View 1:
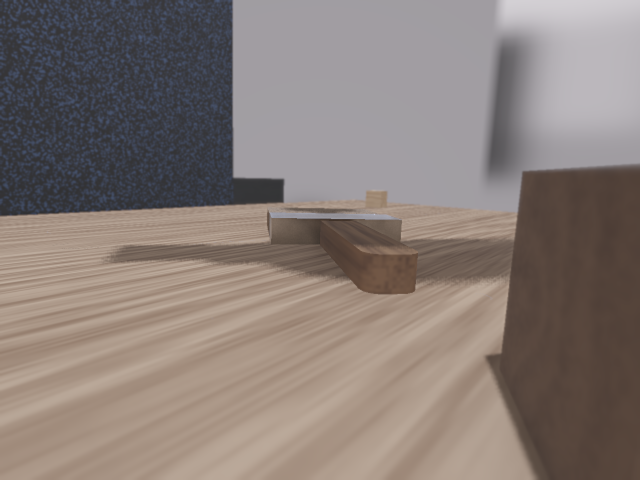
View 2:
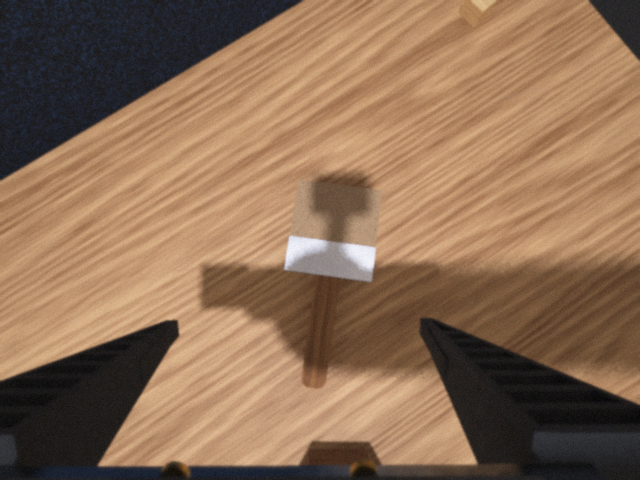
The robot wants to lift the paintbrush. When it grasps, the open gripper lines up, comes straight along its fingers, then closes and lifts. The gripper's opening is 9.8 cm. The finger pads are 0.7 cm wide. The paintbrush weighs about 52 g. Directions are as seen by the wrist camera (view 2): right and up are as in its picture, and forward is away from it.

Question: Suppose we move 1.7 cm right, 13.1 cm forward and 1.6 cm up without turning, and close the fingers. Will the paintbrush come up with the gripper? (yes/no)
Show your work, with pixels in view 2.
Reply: Open fingertips: (267, 266) and (396, 264)
Their height above the table: 1.0 cm
Way in: clear.
The fingers overlap it by 0.5 cm from their tips.
Width at the pads: 6.6 cm
Once gripped, the pads press on it head-on.
Weight: about 52 g
Center of mass: (329, 260)
The pads can hold that.
Answer: yes

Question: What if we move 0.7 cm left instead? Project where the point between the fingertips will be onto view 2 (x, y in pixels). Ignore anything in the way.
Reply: (281, 326)

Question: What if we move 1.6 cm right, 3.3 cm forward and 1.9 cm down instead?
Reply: (335, 349)
